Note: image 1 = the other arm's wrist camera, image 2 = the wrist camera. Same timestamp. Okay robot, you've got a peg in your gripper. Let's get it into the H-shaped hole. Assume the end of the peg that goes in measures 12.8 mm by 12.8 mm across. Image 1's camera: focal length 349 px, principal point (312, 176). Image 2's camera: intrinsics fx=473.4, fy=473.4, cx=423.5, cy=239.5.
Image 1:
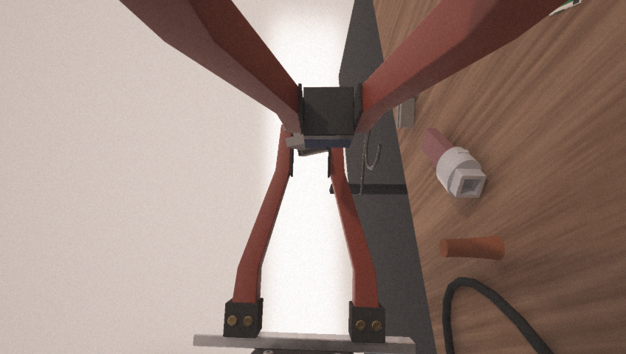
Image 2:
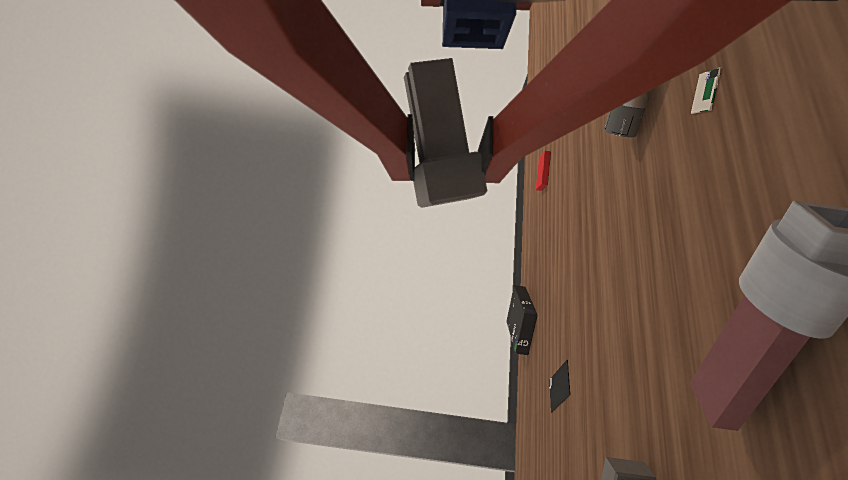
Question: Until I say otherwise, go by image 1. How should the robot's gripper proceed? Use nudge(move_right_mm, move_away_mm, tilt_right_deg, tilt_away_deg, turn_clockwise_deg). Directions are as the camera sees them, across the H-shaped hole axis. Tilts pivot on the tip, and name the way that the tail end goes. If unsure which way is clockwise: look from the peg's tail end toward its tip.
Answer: nudge(14.9, -1.7, -13, -7, -10)

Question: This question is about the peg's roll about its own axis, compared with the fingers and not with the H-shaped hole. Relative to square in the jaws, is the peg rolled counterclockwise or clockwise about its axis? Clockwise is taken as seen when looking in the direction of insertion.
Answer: Clockwise
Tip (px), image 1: (296, 132)
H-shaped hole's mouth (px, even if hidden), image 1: (327, 127)
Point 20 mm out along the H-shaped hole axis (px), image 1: (326, 137)
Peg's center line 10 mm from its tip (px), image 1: (301, 134)
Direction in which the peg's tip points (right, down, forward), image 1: [-0.22, 0.01, -0.97]
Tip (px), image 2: (427, 67)
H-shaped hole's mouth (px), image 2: (476, 32)
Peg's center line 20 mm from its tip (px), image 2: (438, 132)
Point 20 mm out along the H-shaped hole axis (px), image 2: (475, 94)
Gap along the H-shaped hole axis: 12 mm
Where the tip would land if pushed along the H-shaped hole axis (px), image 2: (428, 31)
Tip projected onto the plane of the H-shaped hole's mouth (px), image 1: (295, 125)

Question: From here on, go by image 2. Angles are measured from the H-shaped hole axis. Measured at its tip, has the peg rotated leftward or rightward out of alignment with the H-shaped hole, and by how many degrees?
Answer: Leftward, 12°

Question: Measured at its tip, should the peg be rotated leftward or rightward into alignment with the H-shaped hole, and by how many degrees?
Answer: Rightward, 12°
